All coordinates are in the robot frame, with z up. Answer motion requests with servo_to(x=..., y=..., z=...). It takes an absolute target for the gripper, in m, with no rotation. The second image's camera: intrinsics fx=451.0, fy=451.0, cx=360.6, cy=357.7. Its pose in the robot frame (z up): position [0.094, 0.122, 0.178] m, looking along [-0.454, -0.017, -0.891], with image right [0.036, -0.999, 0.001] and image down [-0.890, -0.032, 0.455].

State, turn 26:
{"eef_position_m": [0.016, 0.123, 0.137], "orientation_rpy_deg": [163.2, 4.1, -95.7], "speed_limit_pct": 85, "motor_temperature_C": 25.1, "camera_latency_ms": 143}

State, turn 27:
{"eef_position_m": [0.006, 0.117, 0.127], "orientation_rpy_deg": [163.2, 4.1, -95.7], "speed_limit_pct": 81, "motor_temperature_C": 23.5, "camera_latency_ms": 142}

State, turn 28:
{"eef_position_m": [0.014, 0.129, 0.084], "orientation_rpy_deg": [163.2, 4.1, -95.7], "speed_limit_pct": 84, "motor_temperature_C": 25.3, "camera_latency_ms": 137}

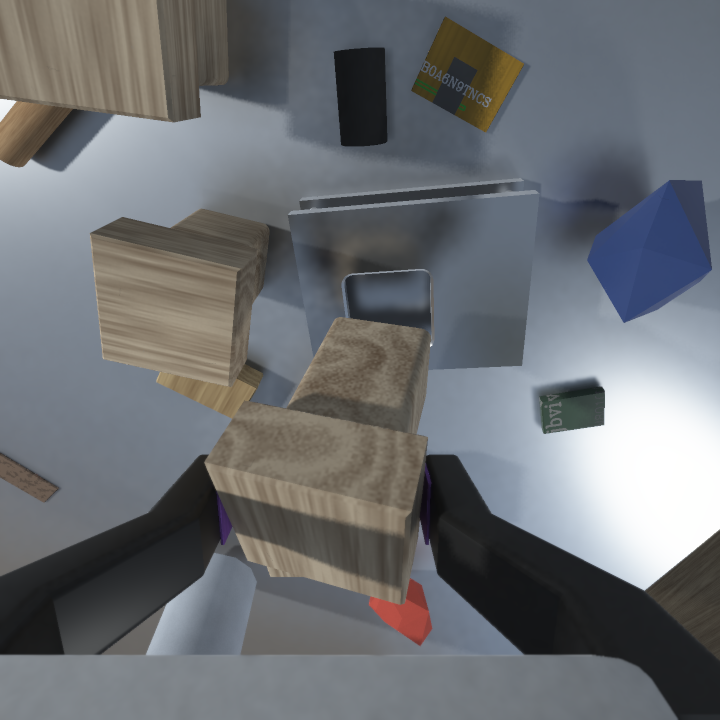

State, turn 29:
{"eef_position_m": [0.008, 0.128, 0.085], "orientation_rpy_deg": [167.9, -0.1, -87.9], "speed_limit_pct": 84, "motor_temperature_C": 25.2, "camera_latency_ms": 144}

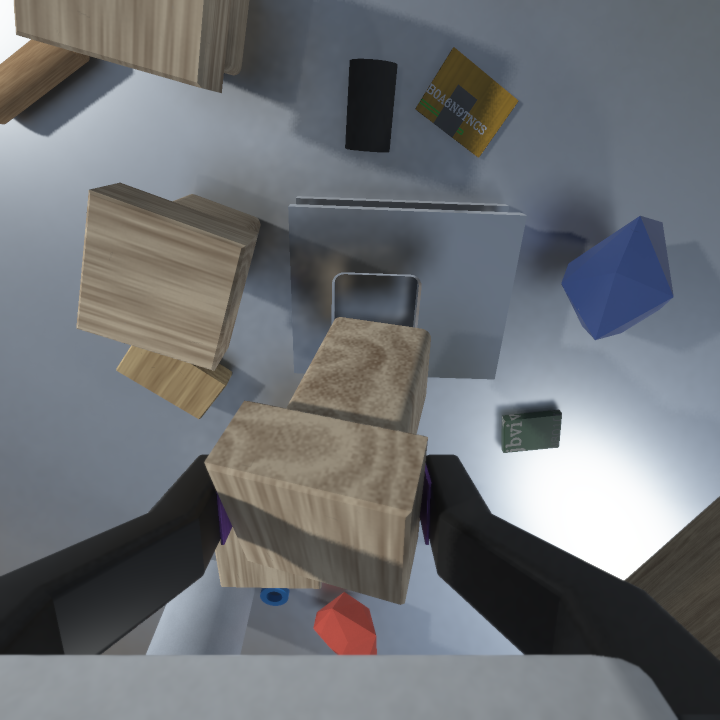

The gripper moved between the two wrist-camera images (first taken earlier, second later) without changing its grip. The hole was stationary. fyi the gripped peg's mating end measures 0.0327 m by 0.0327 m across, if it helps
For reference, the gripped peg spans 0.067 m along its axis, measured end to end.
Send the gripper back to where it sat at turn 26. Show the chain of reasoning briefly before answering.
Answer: Now at [0.008, 0.128, 0.085]
Move by [0.008, -0.005, 0.052]
x: 0.008 + 0.008 = 0.016
y: 0.128 - 0.005 = 0.123
z: 0.085 + 0.052 = 0.137
Final answer: servo_to(x=0.016, y=0.123, z=0.137)
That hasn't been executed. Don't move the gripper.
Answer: servo_to(x=0.008, y=0.128, z=0.085)
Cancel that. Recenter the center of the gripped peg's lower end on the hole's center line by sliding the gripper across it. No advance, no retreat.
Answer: servo_to(x=0.010, y=0.129, z=0.085)
